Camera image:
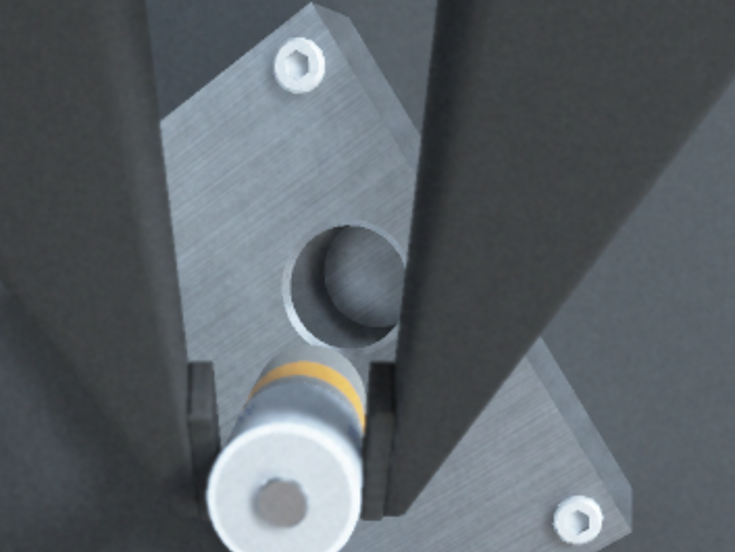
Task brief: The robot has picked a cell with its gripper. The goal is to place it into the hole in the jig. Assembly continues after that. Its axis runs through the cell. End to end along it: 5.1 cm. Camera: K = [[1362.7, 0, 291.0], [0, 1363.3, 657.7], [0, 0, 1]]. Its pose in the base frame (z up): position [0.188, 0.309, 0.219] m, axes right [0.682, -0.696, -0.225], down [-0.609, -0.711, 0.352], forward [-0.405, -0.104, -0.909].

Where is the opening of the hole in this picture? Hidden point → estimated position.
(347, 288)
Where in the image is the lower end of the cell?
(309, 401)
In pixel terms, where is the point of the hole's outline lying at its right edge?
(407, 290)
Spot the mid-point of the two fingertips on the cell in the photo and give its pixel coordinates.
(291, 495)
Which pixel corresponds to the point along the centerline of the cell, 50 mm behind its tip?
(283, 500)
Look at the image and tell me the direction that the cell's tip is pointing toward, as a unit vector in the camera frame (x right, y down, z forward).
[0.06, -0.36, 0.93]
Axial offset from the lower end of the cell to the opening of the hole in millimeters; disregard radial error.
Hard to tell from nearly end-on: about 12 to 32 mm. A look from the side would settle it.
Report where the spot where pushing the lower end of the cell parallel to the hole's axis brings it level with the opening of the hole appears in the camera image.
(343, 372)
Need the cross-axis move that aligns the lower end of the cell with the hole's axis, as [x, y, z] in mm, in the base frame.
[8.5, 7.8, 0.0]
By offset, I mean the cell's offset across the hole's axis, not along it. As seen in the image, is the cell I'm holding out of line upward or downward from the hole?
downward
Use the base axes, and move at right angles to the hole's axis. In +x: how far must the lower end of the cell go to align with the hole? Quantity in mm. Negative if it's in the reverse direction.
8.5
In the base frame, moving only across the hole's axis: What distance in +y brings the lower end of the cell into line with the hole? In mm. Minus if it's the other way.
7.8
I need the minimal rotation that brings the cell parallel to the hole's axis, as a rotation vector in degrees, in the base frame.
[-7, -7, 0]
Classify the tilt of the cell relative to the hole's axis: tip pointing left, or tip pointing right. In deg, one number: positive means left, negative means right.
9.5
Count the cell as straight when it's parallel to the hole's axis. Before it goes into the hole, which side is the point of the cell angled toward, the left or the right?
It's angled toward the left.
